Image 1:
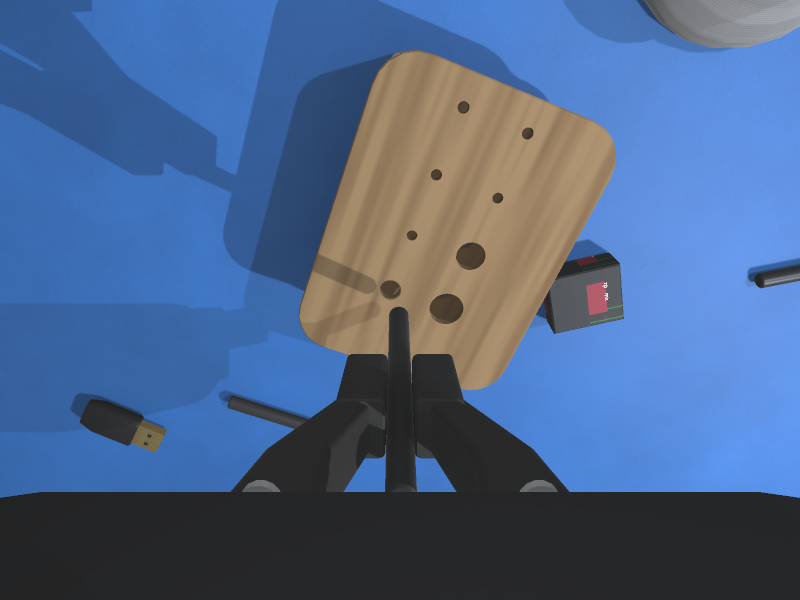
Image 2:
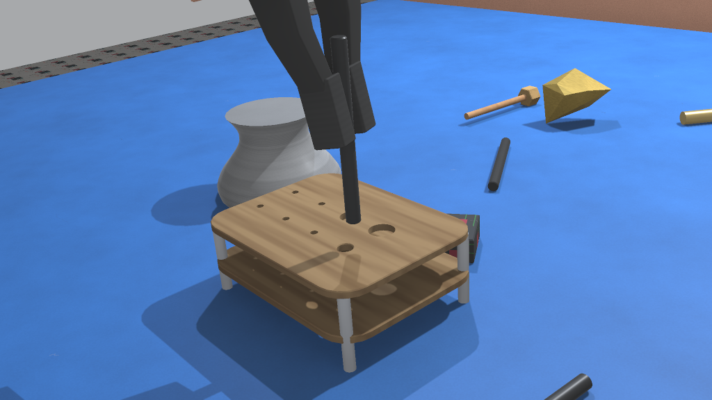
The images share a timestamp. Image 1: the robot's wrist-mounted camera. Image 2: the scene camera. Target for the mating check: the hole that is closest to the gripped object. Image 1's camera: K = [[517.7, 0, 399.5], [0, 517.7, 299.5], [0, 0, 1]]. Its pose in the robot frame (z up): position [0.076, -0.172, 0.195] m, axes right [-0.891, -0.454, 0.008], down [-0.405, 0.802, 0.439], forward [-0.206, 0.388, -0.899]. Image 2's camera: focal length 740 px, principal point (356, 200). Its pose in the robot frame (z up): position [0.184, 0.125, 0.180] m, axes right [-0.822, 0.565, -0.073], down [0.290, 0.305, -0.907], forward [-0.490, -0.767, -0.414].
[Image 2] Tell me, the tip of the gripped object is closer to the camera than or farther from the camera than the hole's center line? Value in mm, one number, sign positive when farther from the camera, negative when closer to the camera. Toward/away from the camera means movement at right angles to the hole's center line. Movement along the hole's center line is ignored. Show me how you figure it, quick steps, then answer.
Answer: Image 2: tip at (353, 221), hole at (344, 247)
Image 1: tip at (398, 314), hole at (389, 290)
Let g be the gap along the axis, d the offset away from image 2's camera, and s the offset to the right in image 2
s ≈ 4.5 mm
In image 2 it looks 10.2 mm out along the axis: 0.88 g + 0.47 d = 10.2
In image 1 it looks 3.0 mm across the axis (right is positive): 0.84 d + 0.54 s = 3.0
Solving: g = 11.2 mm, d = 0.7 mm
Answer: +0.7

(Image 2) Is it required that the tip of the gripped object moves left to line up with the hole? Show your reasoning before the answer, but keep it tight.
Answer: Tip at (353, 221), hole at (344, 247)
Gap along the axis ≈ 11.2 mm
Pushed straight in, it lands at (355, 245)
Its miss has a component of 10.9 px right
Scale that way ≈ 2.43 px/mm
Offset = 10.9 / 2.43 = 4.5 mm
Answer: yes
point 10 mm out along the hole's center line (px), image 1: (389, 303)
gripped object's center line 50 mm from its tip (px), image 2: (343, 103)
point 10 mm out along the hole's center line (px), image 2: (342, 225)
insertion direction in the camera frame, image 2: [0.07, 0.91, 0.41]
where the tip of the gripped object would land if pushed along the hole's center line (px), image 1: (398, 299)

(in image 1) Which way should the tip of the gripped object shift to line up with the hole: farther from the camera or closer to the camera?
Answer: closer
